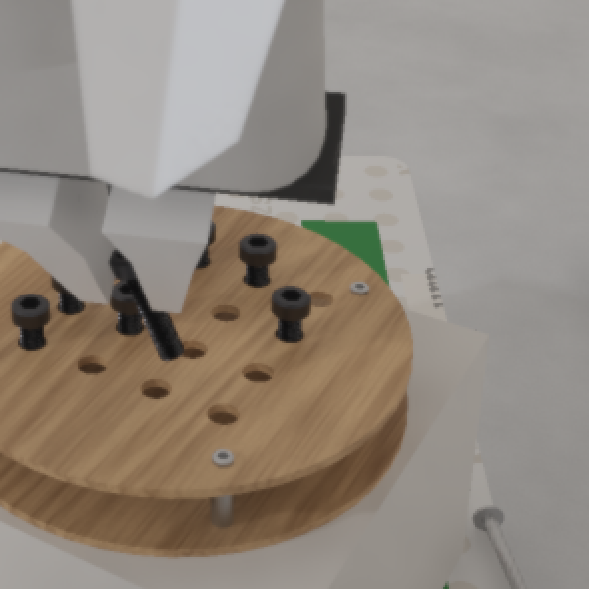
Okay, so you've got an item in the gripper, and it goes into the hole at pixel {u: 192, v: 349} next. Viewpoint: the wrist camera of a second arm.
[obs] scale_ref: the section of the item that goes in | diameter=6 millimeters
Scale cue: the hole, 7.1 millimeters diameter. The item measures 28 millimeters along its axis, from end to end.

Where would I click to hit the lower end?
(172, 354)

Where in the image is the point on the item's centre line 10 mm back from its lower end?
(156, 317)

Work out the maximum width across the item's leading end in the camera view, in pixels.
26

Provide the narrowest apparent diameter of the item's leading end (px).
14

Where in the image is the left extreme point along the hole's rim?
(176, 349)

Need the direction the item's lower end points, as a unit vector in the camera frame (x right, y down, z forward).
[0.39, 0.86, 0.33]

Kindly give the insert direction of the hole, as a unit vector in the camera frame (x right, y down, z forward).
[0.06, 0.89, 0.45]

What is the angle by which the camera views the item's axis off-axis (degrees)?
58.9

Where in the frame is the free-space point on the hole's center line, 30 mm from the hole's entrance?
(192, 241)

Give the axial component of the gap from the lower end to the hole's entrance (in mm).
10.8

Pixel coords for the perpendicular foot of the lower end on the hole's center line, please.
(192, 312)

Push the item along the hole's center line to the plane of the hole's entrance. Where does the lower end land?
(172, 393)

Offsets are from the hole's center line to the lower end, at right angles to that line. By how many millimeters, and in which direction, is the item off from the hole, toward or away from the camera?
16.1 mm toward the camera

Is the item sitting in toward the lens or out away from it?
in

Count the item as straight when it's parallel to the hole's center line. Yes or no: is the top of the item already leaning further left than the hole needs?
yes

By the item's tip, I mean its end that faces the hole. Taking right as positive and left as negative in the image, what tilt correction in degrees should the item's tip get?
-20.2°
